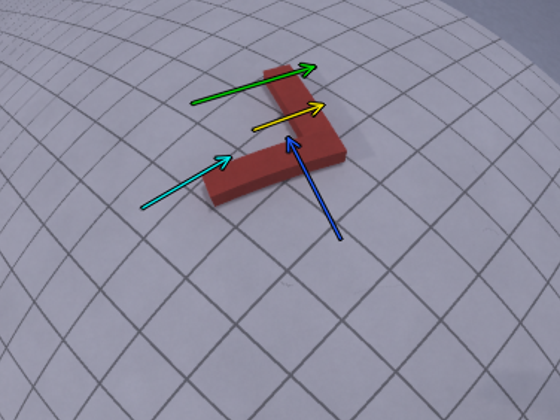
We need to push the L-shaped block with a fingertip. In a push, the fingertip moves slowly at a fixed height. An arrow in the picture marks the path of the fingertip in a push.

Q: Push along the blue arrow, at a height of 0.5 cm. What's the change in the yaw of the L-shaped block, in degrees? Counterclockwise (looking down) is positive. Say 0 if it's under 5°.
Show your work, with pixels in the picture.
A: The push goes from (340, 239) to (288, 138).
In the picture, it goes mostly up.
The center of mass is at (284, 133).
The push's line passes through the center of mass.
Pushing up, through the center of mass, slides it with almost no turn.
Answer: 0
